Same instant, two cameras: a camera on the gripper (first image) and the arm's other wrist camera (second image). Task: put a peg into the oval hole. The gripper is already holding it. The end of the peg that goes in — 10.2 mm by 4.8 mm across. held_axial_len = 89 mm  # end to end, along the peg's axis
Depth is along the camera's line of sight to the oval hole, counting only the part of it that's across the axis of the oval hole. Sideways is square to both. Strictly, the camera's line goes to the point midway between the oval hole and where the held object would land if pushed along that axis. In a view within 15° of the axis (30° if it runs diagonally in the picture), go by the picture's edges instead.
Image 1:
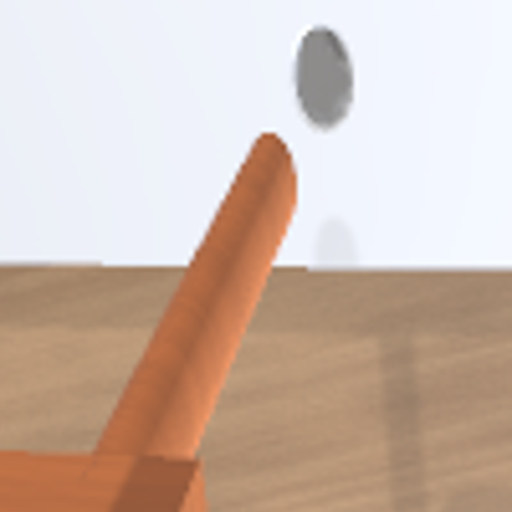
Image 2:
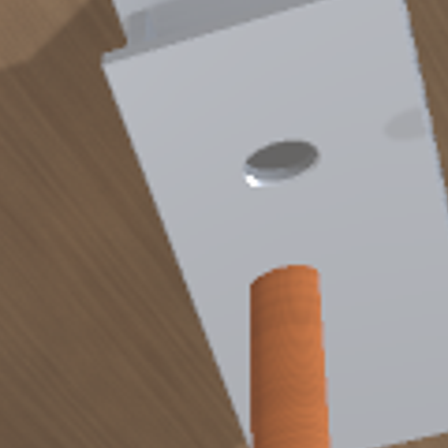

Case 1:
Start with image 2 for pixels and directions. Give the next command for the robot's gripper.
It's lined up and straight, so push it straight in.
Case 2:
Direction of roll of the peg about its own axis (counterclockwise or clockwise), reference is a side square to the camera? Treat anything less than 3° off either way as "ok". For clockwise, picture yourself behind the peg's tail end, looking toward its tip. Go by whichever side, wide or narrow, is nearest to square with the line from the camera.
counterclockwise
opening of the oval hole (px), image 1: (321, 78)
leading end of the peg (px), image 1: (272, 182)
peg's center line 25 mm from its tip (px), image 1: (218, 295)
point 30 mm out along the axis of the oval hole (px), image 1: (274, 175)
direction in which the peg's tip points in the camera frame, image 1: [0.00, -0.33, 0.94]
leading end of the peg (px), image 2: (284, 281)
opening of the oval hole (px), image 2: (280, 163)
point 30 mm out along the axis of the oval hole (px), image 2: (285, 273)
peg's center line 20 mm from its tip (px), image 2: (287, 368)
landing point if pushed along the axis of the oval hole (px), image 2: (279, 163)
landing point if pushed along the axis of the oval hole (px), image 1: (322, 77)
